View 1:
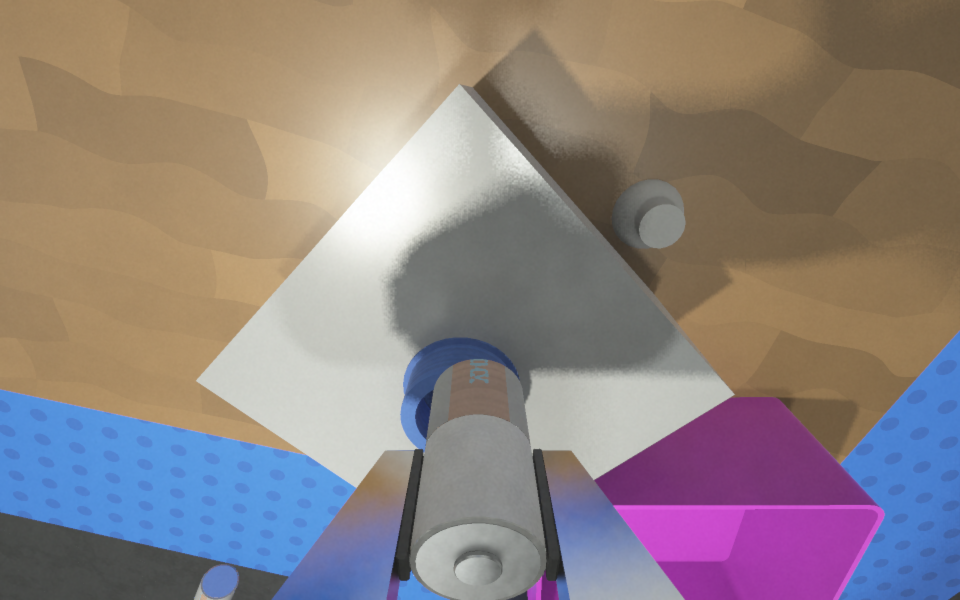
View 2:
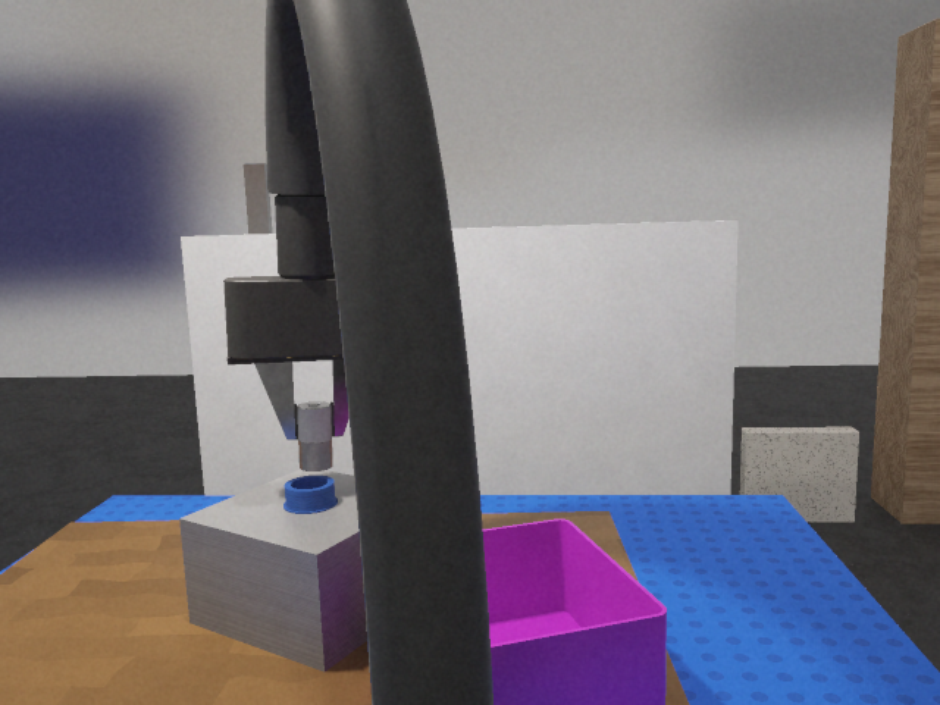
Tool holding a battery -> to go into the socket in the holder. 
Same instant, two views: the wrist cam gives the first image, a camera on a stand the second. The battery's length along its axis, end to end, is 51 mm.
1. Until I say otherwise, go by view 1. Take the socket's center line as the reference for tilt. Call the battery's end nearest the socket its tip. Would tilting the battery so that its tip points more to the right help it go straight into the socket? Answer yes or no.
yes

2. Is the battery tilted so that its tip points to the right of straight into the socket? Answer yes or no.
no

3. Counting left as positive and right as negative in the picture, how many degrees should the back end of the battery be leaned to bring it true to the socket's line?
2°

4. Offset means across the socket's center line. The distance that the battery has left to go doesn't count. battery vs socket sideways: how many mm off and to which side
5.4 mm, right

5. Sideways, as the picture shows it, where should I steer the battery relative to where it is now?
Further left

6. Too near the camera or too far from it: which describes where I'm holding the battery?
Too near the camera.

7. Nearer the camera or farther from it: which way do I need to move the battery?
Farther from it.
